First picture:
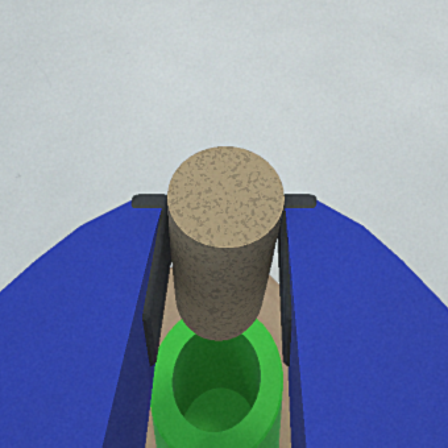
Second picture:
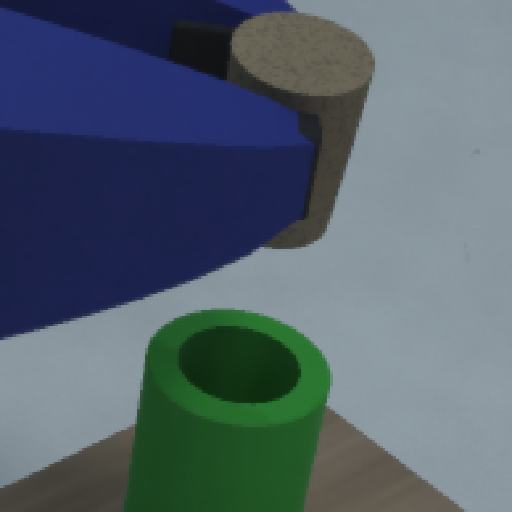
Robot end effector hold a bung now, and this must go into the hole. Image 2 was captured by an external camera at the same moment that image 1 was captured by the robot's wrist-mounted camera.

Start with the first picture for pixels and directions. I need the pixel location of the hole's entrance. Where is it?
(216, 374)

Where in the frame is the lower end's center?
(219, 290)

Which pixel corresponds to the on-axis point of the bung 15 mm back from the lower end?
(223, 237)

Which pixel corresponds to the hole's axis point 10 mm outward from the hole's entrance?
(215, 347)

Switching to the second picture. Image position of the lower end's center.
(271, 212)

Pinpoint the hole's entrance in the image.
(239, 364)

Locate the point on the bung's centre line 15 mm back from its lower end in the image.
(289, 123)

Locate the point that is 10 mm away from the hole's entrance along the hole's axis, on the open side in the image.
(249, 310)

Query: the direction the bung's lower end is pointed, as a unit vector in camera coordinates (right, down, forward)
[-0.18, 0.71, 0.68]

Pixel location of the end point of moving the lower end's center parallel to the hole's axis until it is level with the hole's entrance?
(242, 368)

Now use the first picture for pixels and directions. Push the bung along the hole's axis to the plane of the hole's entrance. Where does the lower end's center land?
(221, 372)

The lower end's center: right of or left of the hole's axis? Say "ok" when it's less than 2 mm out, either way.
ok

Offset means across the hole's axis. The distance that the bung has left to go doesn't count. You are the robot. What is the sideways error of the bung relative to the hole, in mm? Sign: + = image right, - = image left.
+1.1 mm

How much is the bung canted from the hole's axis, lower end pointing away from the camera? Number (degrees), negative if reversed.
0

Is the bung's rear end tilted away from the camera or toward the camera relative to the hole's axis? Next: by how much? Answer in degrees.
0 degrees

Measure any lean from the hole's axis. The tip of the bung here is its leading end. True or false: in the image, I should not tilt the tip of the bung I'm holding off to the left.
True

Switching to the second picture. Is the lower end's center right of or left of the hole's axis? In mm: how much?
0.6 mm right

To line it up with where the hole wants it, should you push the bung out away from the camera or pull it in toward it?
Push out

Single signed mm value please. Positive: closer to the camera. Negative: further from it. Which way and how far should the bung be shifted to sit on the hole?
-1.0
